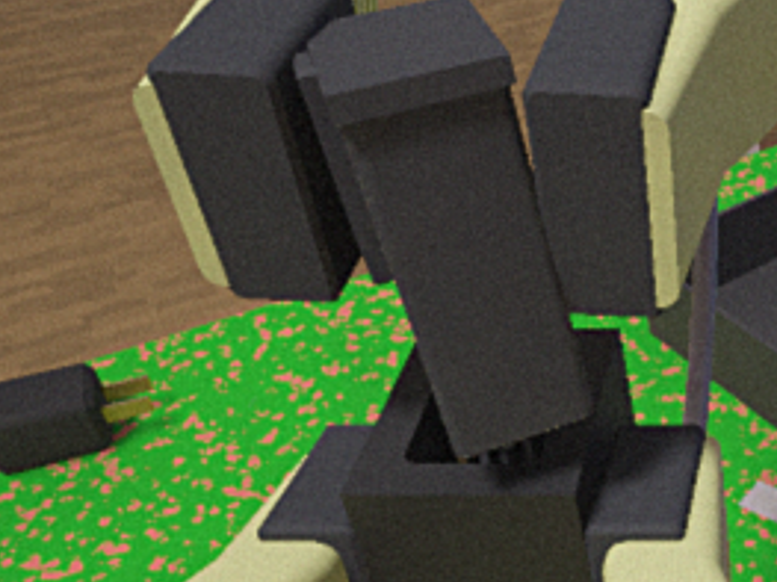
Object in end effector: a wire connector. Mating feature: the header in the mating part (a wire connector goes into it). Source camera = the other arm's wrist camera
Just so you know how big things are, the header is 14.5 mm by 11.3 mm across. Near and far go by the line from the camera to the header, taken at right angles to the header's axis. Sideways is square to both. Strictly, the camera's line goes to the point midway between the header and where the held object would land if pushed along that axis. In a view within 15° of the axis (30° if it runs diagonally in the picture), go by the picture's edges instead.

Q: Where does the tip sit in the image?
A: [510, 393]
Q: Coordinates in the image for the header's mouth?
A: [491, 404]
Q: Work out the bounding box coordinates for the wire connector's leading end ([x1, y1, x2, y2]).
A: [427, 332, 598, 463]
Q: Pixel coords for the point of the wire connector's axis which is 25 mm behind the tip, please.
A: [420, 103]
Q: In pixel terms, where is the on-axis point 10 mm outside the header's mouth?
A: [466, 311]
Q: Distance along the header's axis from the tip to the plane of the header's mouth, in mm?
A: 4.5 mm
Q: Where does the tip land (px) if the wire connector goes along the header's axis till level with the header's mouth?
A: [520, 434]
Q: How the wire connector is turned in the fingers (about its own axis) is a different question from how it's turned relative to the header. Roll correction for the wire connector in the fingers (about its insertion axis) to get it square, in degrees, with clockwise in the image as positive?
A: 26°
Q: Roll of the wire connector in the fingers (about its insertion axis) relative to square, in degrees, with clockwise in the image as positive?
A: -26°
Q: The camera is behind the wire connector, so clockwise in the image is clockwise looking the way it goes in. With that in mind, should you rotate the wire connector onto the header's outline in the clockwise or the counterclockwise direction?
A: Rotate it in the clockwise direction.
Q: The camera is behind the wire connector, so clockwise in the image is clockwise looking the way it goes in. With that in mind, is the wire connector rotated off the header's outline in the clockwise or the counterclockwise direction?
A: It's rotated off in the counterclockwise direction.
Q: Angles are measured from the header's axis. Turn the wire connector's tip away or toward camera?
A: away
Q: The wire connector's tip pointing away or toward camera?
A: toward
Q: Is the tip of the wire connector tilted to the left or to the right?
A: The tip is tilted to the right.
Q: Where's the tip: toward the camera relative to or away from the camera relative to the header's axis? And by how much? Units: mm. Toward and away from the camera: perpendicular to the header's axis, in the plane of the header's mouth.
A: Toward, 4.8 mm
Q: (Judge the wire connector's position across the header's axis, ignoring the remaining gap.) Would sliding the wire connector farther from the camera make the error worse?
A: No
